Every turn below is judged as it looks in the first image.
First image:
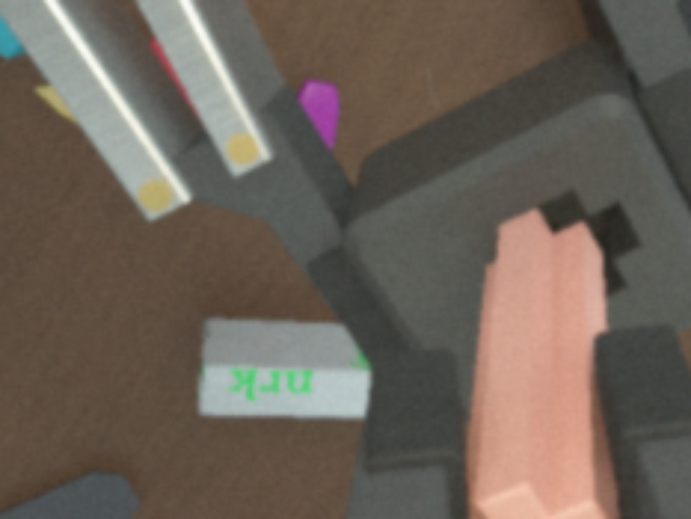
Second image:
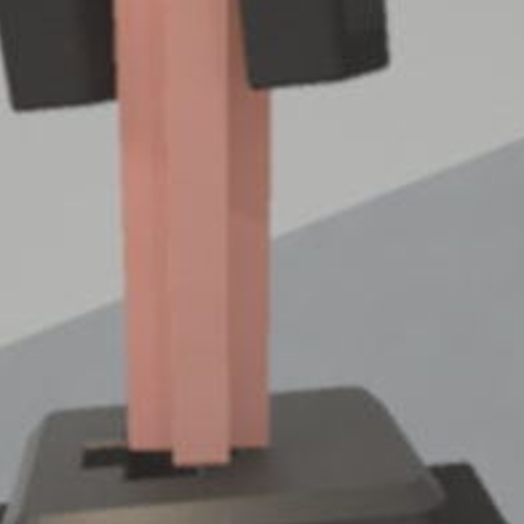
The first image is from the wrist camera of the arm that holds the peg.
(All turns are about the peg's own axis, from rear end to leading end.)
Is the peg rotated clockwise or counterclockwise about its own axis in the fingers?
counterclockwise

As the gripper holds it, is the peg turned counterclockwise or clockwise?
counterclockwise
